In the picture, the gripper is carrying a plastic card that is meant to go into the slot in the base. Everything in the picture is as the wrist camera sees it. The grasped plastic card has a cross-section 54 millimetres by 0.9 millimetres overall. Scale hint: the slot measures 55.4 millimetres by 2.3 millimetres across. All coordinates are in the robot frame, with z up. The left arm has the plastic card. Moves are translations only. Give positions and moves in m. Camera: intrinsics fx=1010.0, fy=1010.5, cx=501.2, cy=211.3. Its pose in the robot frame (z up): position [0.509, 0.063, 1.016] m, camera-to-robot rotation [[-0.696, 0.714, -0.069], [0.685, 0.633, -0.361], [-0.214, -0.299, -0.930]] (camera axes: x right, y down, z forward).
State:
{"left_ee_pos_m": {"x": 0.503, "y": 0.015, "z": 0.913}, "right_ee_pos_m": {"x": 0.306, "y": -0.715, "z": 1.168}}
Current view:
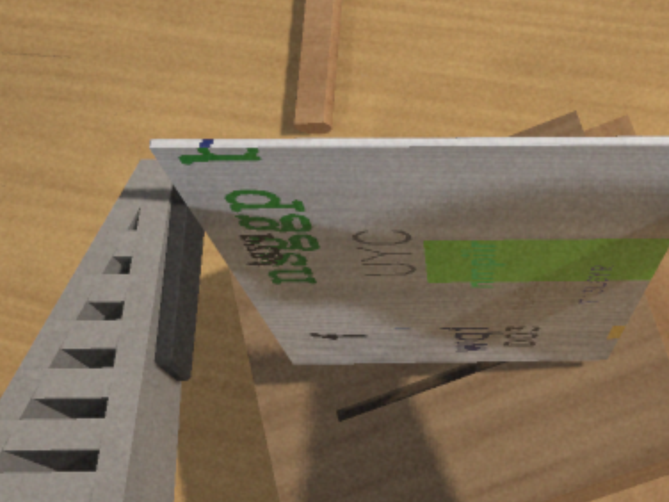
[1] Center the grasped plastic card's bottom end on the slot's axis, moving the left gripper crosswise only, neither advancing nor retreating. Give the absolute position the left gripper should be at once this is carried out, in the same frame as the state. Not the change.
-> {"x": 0.502, "y": 0.015, "z": 0.913}
